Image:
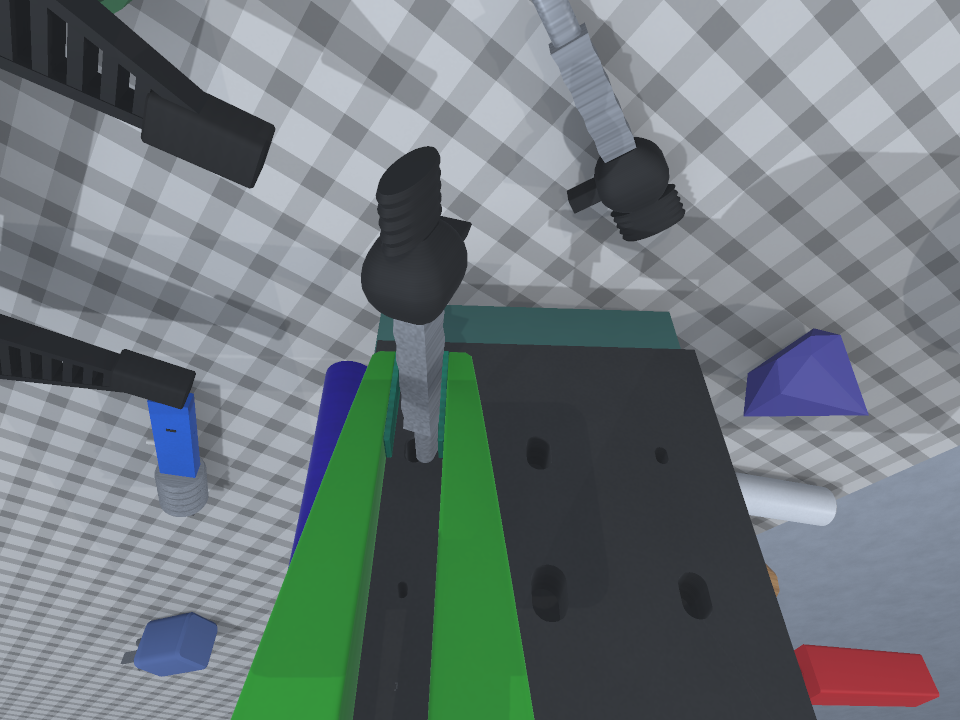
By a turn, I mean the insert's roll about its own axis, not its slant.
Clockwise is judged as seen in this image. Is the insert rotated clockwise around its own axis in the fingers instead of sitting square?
yes
